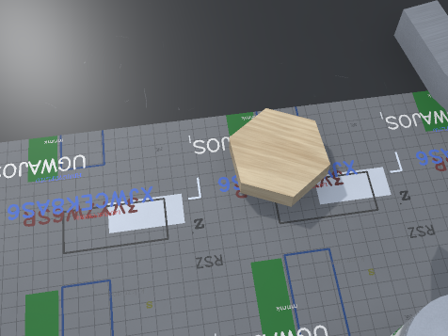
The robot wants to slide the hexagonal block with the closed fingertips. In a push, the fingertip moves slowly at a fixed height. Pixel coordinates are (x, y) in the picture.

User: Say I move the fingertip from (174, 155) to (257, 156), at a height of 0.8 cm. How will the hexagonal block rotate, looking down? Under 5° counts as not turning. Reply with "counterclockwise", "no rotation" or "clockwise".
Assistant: no rotation

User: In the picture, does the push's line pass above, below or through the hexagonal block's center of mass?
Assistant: Through it

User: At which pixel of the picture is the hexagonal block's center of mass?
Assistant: (278, 156)
